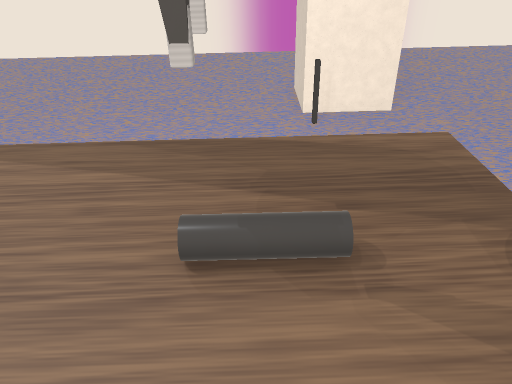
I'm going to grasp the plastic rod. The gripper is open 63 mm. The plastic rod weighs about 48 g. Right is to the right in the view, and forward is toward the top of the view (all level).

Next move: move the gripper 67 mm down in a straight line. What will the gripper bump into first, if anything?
Nothing
